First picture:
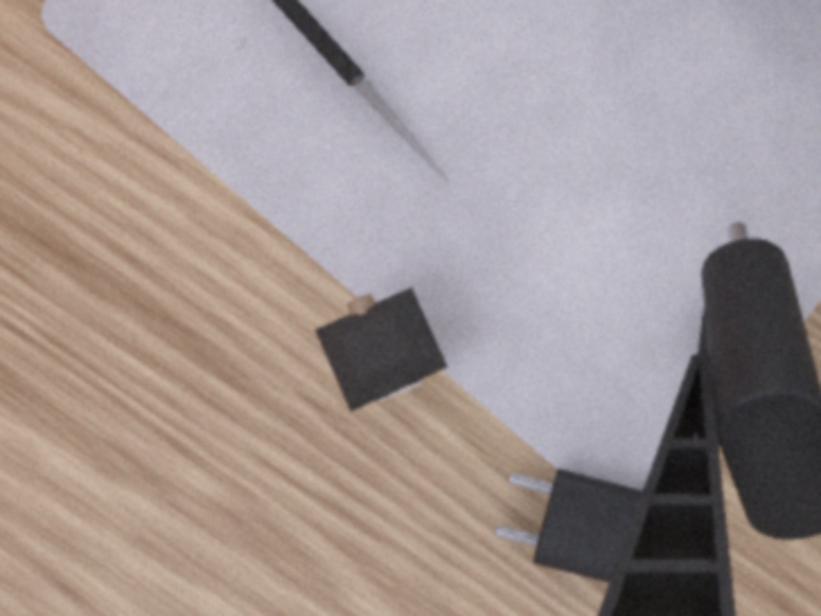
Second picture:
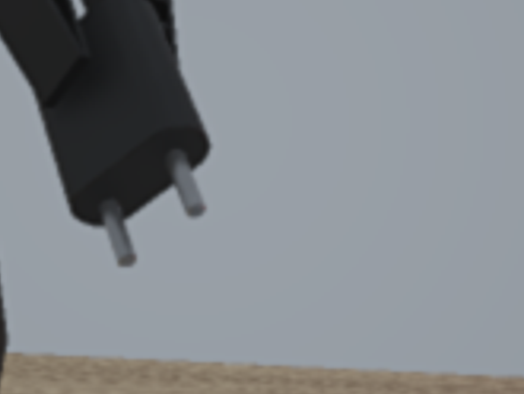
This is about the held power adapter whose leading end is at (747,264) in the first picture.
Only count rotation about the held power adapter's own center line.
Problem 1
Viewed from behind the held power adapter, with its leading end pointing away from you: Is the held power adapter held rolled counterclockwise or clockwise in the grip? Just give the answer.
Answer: counterclockwise
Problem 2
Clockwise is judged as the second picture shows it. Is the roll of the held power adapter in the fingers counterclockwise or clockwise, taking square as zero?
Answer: clockwise
